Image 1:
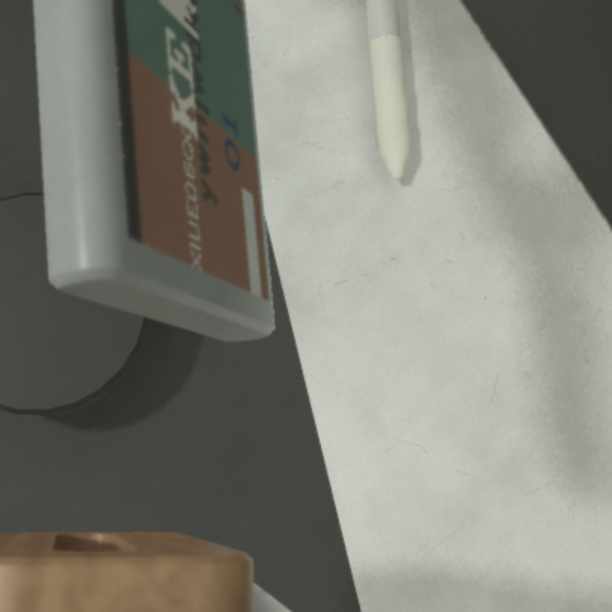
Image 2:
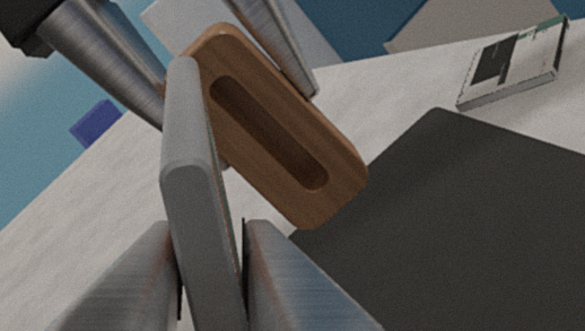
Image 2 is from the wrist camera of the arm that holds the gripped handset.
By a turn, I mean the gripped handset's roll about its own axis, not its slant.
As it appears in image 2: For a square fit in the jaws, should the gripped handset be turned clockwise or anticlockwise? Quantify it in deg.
12° clockwise

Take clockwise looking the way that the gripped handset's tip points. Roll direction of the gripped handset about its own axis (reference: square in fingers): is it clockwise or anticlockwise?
Anticlockwise

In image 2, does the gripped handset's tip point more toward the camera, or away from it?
Away

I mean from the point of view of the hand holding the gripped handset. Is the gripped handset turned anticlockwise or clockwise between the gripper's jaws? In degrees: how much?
12° anticlockwise
